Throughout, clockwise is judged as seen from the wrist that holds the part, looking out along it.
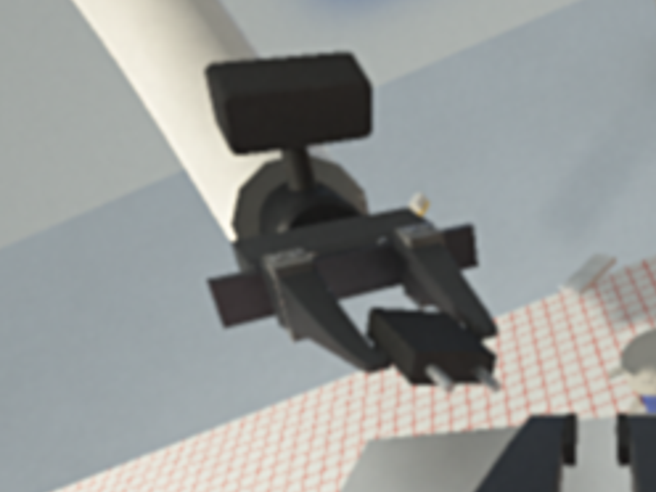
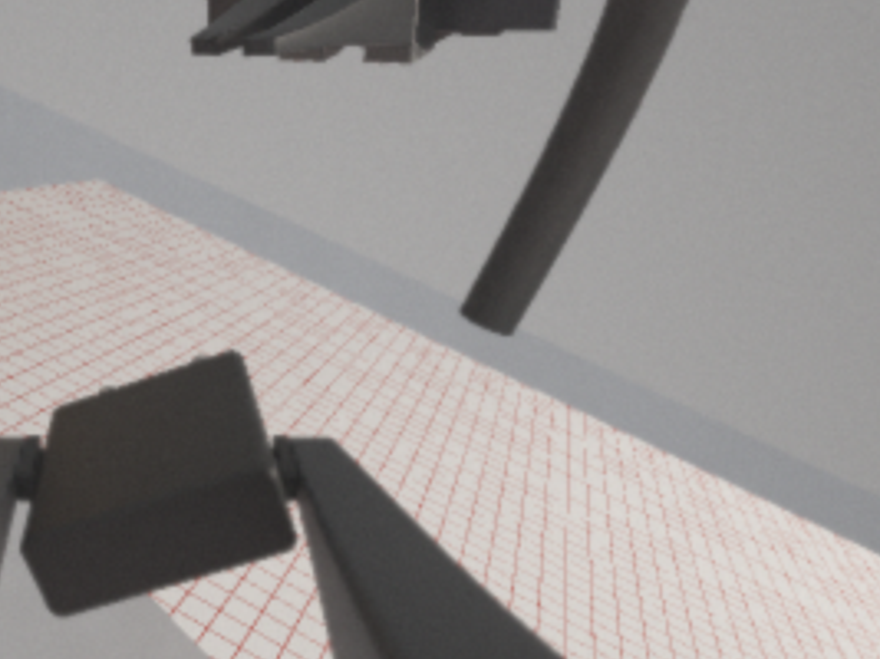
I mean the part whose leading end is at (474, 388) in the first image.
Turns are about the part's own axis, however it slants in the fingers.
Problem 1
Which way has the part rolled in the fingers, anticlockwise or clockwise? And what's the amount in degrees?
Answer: 19° anticlockwise
